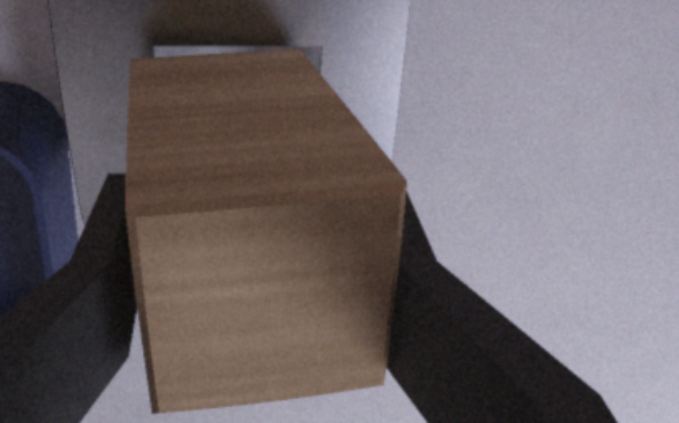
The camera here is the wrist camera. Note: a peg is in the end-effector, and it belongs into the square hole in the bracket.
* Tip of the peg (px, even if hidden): (217, 130)
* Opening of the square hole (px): (238, 119)
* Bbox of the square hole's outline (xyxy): [152, 46, 322, 184]
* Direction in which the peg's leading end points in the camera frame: [-0.16, -0.37, 0.91]
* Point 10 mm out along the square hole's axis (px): (237, 142)
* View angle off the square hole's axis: 31°
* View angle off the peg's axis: 23°
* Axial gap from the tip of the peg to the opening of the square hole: 0.70 cm
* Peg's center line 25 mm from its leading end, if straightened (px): (212, 198)
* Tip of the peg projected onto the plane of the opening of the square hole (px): (219, 115)
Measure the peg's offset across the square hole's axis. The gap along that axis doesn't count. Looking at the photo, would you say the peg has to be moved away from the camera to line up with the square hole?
Yes
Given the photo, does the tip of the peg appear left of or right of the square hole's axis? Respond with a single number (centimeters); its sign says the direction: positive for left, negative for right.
+0.45
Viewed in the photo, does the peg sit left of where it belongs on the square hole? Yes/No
Yes
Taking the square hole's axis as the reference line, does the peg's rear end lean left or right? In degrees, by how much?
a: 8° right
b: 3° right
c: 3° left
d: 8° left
a
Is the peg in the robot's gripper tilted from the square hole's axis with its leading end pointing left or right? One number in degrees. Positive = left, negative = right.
+8
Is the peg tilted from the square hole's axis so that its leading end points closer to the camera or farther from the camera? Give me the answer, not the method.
Farther
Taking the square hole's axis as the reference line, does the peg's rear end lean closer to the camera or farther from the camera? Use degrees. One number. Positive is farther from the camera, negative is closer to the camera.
-10
